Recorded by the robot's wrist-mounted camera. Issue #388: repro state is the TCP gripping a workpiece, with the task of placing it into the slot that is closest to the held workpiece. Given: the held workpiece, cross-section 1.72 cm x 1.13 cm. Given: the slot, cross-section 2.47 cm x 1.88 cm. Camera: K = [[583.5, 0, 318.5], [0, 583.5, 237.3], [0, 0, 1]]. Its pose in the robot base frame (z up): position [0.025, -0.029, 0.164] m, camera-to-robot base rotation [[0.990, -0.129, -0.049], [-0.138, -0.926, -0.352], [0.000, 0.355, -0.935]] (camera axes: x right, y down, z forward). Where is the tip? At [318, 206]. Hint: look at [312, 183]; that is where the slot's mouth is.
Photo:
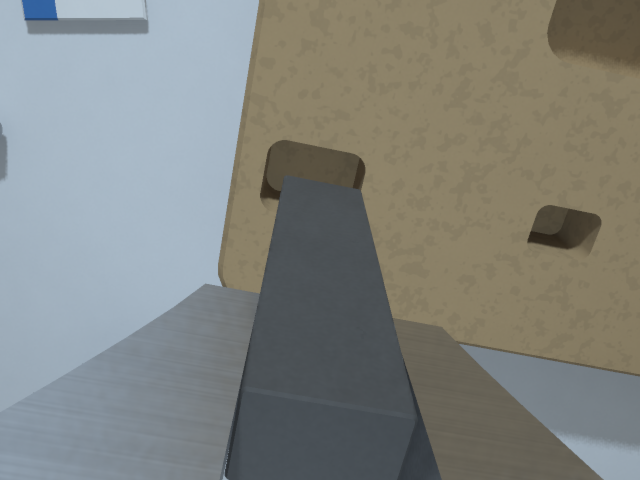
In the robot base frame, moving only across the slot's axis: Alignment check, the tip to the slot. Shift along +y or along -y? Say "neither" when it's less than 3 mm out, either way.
neither

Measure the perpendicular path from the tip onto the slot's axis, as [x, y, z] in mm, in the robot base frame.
[-1.4, 0.2, 0.0]

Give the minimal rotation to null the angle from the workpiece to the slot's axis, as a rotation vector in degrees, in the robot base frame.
[0, 0, 0]

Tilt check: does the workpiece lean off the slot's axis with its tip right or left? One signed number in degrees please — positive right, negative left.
0

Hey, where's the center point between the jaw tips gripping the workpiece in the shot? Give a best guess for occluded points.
[318, 329]

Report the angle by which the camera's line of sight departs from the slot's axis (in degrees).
15

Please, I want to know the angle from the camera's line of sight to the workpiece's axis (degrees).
18

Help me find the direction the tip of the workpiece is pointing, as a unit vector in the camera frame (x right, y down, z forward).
[0.00, -0.36, 0.93]

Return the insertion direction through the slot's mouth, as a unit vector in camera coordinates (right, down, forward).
[0.00, -0.36, 0.93]

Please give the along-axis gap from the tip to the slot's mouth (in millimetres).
18.9

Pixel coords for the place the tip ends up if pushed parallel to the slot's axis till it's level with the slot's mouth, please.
[318, 183]

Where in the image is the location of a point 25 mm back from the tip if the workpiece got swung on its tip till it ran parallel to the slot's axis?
[318, 248]
